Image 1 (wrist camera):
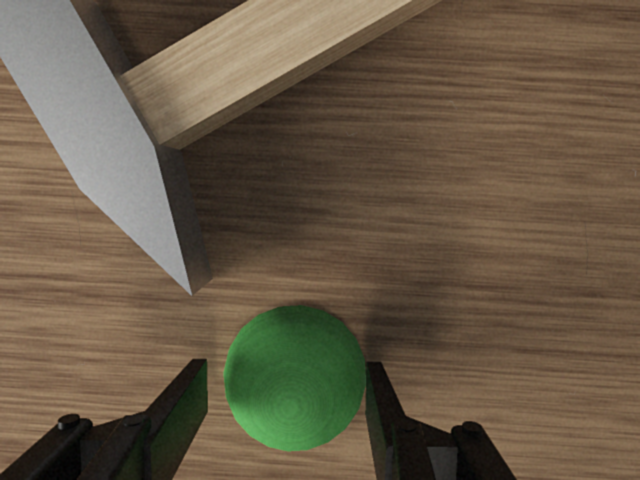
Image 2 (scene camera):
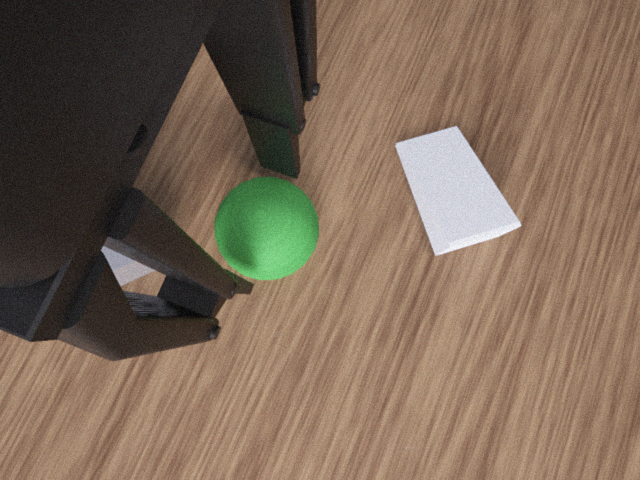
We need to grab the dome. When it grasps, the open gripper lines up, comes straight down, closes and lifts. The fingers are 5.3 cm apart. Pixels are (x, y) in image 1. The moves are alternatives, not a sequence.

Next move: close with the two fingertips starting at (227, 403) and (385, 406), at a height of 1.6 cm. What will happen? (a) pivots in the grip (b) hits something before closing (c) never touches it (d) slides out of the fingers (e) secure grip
d

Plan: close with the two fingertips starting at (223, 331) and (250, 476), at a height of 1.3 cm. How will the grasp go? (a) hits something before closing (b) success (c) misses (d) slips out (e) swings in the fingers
d
